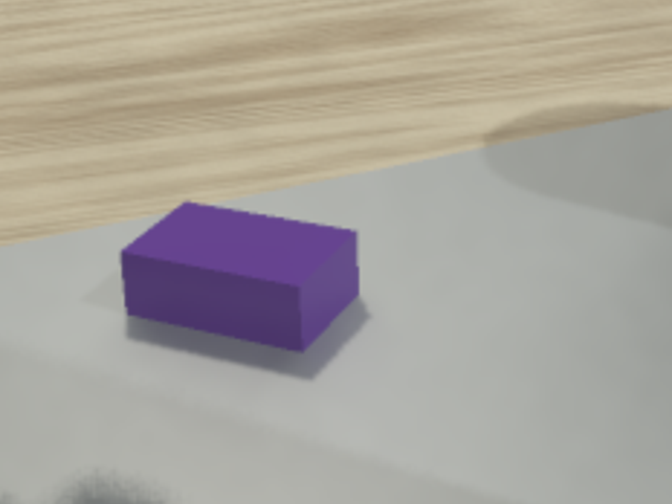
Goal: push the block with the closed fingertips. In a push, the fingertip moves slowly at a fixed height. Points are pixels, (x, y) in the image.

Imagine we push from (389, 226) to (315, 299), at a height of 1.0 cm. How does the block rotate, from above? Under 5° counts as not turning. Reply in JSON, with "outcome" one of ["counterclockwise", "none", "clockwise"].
{"outcome": "clockwise"}
